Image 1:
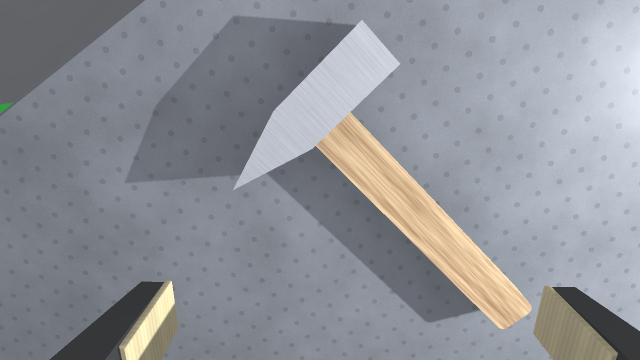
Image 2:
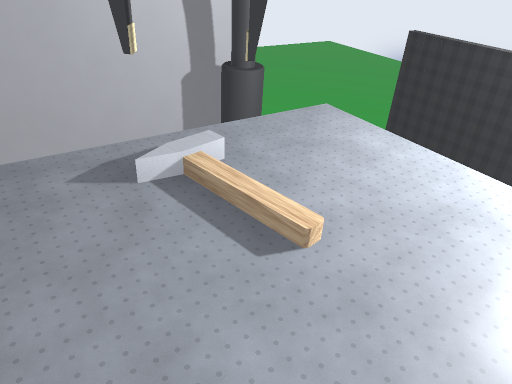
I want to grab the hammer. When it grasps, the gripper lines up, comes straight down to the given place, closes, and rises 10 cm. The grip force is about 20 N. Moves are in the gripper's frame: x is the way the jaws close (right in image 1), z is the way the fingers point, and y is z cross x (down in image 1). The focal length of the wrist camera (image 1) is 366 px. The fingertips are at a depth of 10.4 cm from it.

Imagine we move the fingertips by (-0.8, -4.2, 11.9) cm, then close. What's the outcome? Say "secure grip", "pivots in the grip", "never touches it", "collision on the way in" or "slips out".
secure grip
